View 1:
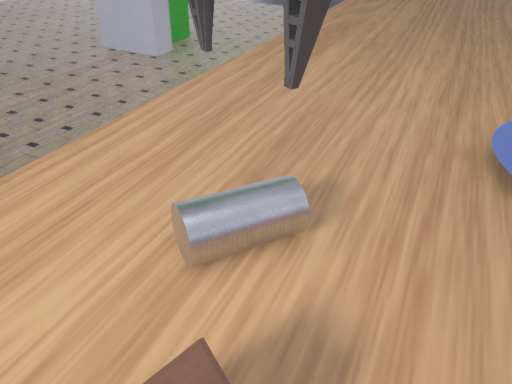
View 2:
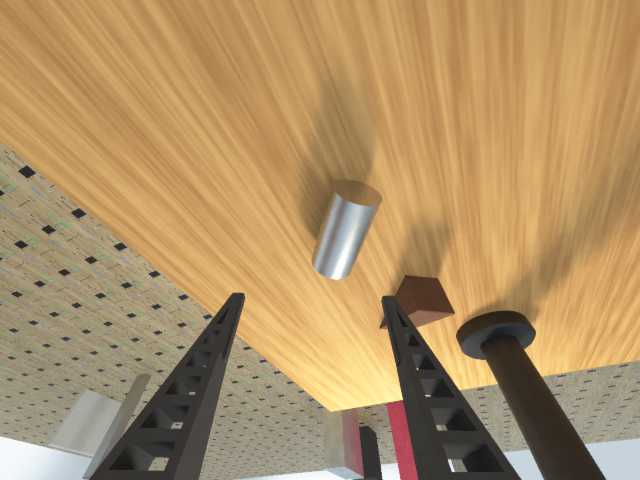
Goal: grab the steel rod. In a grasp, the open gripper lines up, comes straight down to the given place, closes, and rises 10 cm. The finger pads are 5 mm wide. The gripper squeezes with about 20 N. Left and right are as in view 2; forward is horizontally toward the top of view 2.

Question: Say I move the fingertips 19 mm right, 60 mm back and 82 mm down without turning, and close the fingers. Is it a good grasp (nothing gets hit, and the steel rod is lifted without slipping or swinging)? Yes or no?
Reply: No

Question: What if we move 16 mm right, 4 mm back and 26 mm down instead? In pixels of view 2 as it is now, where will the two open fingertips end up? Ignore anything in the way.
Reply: (280, 267) and (397, 270)

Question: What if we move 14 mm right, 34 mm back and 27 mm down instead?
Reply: (283, 296) and (387, 298)
